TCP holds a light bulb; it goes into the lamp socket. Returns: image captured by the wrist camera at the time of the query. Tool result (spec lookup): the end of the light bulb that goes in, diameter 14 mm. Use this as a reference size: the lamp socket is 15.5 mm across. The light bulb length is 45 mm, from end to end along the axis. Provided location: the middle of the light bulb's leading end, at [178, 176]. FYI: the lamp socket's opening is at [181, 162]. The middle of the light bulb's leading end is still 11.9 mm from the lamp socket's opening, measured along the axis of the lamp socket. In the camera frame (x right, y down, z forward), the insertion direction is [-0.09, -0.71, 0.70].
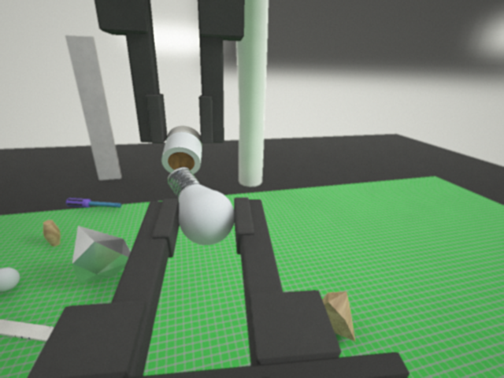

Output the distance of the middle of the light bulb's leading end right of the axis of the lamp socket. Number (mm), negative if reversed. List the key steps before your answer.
Leading end at [178, 176], lamp socket at [181, 162]
Gap along the axis ≈ 11.9 mm
Pushed straight in, it lands at [180, 162]
Its miss has a component of 0.5 px left
Scale that way ≈ 1.77 px/mm
Offset = 0.5 / 1.77 = 0.3 mm
=> -0.3
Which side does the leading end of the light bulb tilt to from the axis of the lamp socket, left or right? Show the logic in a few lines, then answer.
Leading end at [178, 176]
30 mm back along its center line: [206, 216]
If it were straight, that would be at [172, 218]
The difference has a component of 33.9 px right
At about 2.08 px/mm, that's 33.9 / 2.08 = 16.3 mm
Its rear end leans asin(16.3 / 30) = 33° that way, so its leading end points left
=> left
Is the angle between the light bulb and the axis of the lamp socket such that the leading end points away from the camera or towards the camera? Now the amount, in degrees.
towards, 2 deg
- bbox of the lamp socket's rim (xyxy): [167, 151, 194, 172]
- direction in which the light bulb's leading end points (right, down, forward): [-0.58, -0.70, 0.42]
